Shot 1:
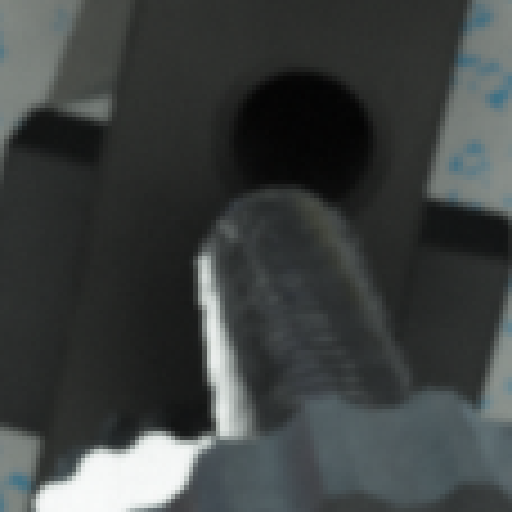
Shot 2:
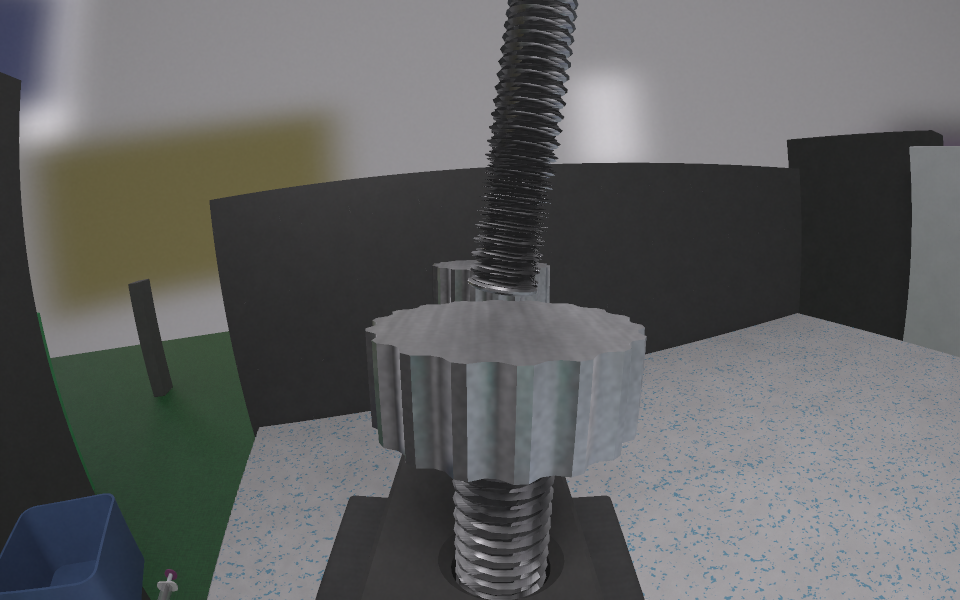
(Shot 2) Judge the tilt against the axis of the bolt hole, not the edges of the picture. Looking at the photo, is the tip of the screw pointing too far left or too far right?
It's pointing too far left.
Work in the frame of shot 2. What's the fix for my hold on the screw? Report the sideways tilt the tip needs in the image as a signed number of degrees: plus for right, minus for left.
8.1°
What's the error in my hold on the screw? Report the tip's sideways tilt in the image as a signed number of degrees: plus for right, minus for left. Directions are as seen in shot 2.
-8.1°
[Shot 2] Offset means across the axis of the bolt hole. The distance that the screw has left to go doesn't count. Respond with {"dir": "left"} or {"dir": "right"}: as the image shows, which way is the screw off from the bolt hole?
{"dir": "right"}
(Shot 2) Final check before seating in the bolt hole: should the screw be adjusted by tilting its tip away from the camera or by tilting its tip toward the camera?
It should be adjusted by tilting its tip 2.1° toward the camera.
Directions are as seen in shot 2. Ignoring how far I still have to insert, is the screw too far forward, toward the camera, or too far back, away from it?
It's too far forward.
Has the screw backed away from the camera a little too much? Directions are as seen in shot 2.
No
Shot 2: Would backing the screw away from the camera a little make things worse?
No
